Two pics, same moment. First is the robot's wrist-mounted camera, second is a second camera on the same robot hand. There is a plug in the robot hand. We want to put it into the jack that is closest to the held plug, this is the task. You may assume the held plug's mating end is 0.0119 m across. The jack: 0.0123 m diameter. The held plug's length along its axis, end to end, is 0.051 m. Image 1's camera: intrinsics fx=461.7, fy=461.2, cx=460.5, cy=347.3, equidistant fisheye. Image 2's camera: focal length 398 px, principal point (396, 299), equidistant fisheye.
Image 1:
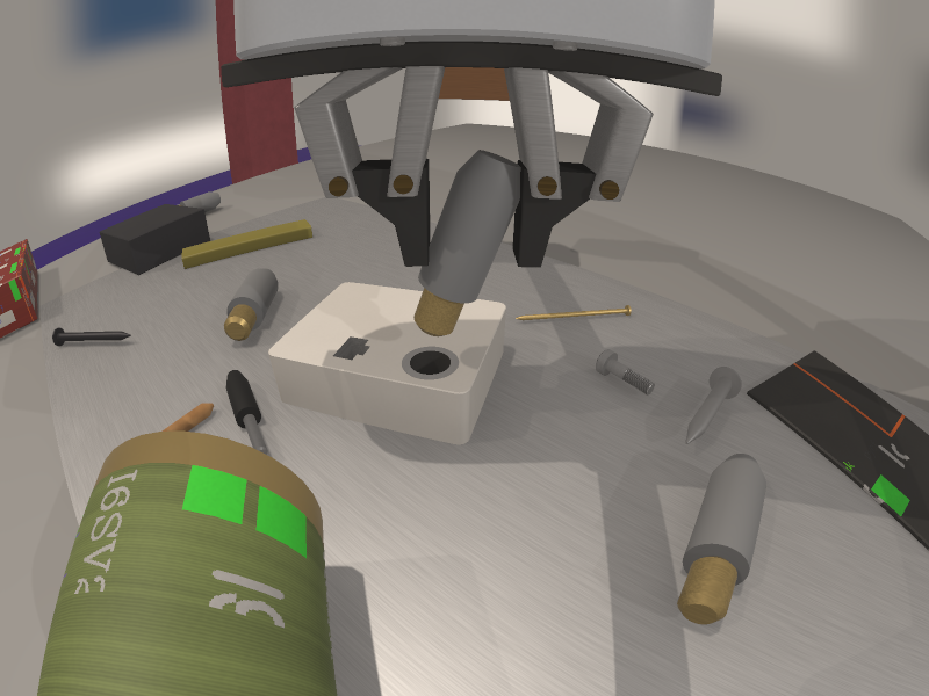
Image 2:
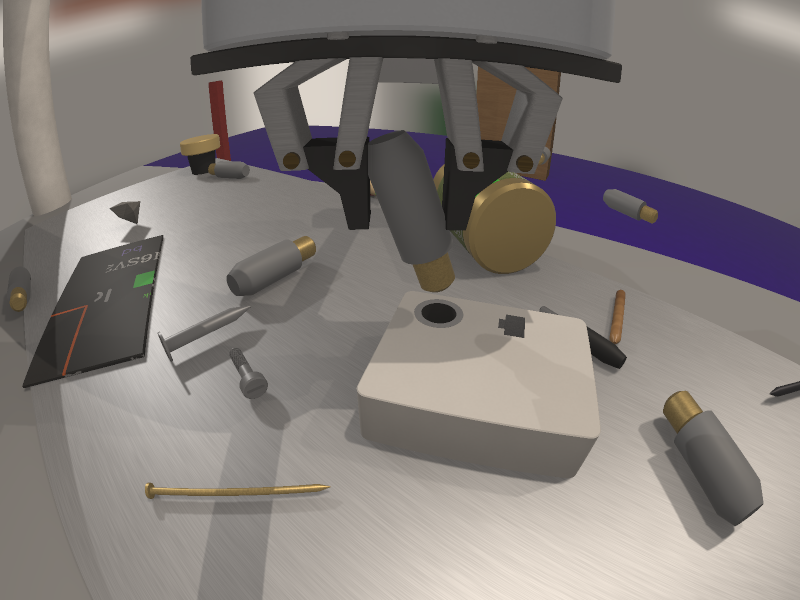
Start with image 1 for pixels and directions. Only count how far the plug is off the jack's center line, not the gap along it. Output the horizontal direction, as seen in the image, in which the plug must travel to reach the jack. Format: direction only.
left
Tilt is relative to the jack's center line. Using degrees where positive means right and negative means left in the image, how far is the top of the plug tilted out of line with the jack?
20°
